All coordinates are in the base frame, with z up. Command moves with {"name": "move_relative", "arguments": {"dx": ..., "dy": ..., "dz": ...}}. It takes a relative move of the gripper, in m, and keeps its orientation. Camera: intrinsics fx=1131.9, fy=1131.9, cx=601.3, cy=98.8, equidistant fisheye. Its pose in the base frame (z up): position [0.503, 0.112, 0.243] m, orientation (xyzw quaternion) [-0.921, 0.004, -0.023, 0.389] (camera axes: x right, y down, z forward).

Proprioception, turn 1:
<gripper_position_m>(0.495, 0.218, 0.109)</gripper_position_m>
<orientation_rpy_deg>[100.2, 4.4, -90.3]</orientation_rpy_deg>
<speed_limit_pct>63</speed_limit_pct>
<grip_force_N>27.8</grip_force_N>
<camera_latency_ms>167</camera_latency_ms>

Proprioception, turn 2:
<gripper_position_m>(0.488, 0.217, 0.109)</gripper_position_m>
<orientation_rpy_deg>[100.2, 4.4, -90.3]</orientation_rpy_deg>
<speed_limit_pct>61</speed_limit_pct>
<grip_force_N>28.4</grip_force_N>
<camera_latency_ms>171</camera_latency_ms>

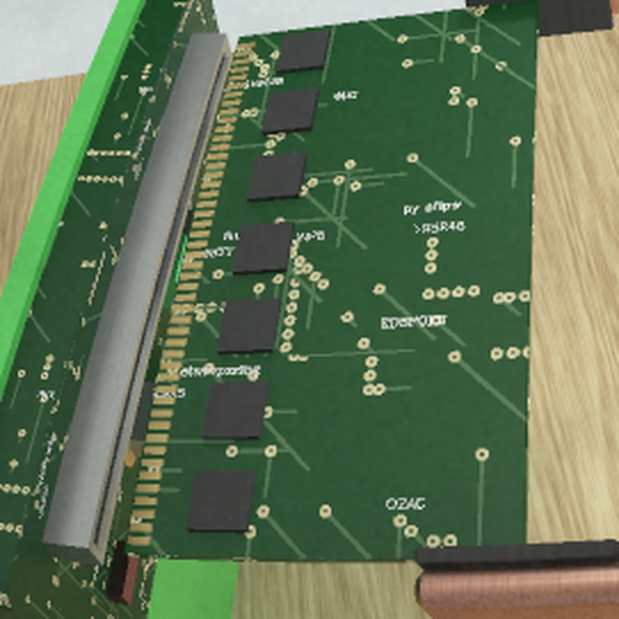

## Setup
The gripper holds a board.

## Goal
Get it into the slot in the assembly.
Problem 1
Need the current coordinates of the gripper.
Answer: (0.488, 0.217, 0.109)
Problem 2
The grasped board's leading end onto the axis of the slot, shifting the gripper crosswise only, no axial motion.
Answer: {"name": "move_relative", "arguments": {"dx": 0.000, "dy": 0.000, "dz": 0.000}}
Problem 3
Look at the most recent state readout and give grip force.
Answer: 28.4 N
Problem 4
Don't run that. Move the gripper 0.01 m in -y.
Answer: {"name": "move_relative", "arguments": {"dx": 0.000, "dy": -0.010, "dz": 0.000}}
